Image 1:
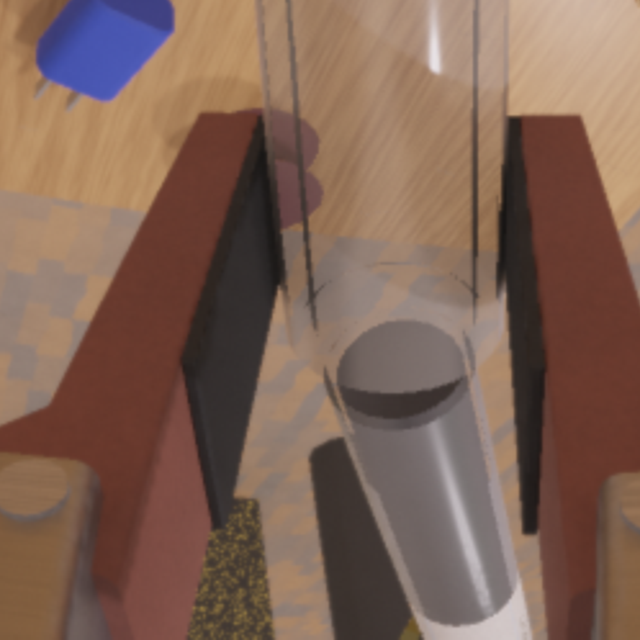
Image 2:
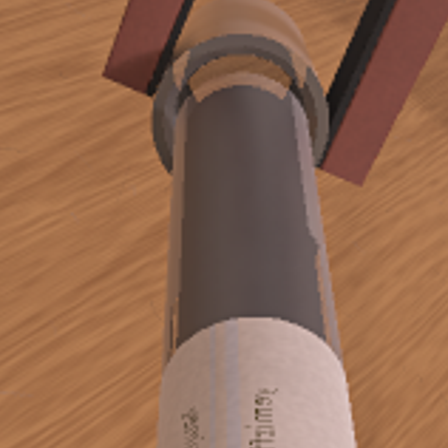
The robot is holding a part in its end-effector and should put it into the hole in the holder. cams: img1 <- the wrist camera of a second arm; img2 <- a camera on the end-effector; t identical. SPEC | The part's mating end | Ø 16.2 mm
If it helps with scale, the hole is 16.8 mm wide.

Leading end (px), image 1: (397, 361)
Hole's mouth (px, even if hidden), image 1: (394, 319)
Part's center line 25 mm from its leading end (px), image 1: (430, 477)
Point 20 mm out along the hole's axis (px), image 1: (401, 454)
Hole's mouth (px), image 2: (240, 122)
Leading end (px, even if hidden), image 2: (241, 131)
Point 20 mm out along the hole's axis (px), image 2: (240, 154)
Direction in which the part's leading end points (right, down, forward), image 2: [-0.02, -0.48, 0.88]
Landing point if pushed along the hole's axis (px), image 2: (241, 123)
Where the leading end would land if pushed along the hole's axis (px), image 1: (395, 319)
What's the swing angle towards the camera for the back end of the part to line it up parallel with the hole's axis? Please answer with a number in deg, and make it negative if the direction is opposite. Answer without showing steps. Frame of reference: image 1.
13
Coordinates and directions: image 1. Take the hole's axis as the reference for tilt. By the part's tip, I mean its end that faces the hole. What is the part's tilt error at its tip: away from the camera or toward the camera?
The tip is off by 13° toward the camera.
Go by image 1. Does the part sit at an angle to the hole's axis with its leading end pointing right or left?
Left
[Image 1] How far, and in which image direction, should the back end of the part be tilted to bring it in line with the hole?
8° to the left
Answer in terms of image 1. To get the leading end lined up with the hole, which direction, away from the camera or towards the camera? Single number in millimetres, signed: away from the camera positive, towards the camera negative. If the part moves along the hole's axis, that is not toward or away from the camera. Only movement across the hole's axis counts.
0
